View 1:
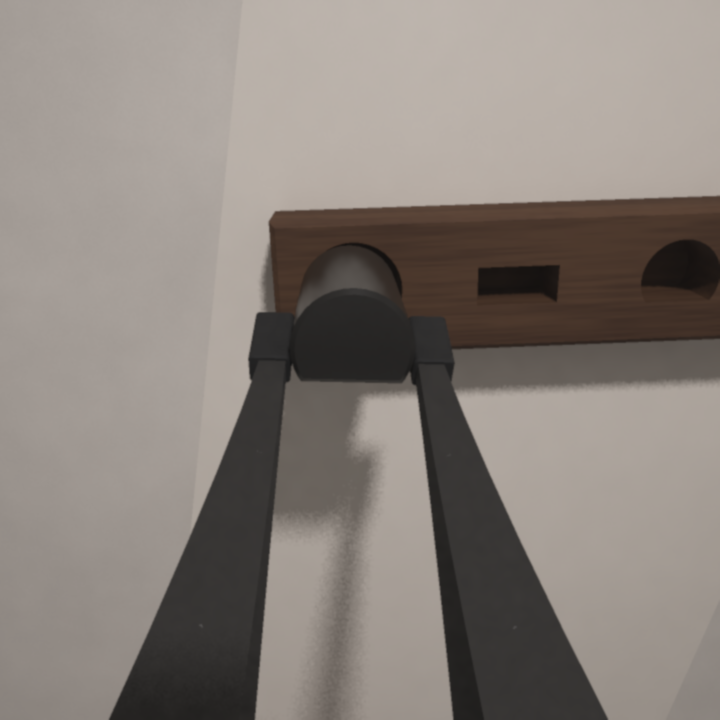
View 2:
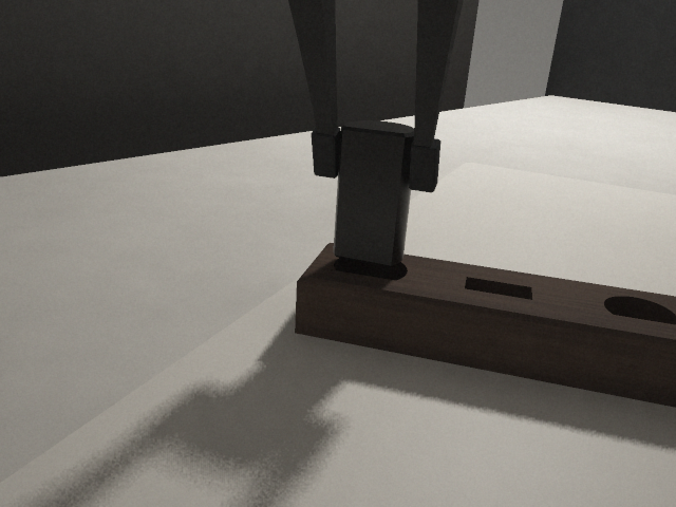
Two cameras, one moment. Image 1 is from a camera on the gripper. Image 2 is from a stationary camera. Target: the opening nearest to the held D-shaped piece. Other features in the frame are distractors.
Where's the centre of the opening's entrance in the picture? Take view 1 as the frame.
(353, 291)
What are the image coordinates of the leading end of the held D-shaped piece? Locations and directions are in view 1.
(348, 292)
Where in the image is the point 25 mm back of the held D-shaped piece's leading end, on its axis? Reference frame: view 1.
(350, 315)
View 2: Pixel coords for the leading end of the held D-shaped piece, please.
(368, 256)
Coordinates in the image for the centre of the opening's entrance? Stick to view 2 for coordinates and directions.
(370, 267)
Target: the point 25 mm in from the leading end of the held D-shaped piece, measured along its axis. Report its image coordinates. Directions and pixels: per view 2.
(373, 197)
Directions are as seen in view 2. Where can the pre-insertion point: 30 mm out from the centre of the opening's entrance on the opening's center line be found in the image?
(376, 197)
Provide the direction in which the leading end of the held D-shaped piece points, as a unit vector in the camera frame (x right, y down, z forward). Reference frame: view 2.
[-0.05, 0.92, 0.39]
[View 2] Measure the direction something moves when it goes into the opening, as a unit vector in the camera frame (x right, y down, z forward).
[-0.05, 0.92, 0.39]
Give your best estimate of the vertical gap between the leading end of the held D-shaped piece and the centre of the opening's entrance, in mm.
4.3
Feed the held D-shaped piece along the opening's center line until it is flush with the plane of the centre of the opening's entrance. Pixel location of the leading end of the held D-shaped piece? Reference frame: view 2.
(367, 265)
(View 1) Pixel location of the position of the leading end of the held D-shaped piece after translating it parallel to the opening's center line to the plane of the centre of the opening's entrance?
(348, 288)
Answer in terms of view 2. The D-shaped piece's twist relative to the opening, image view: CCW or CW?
CW
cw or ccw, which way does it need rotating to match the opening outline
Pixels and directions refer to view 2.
ccw
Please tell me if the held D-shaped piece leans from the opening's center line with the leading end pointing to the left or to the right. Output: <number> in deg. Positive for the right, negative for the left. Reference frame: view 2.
0
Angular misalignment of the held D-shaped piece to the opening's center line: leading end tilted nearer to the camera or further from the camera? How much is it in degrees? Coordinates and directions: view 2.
0°
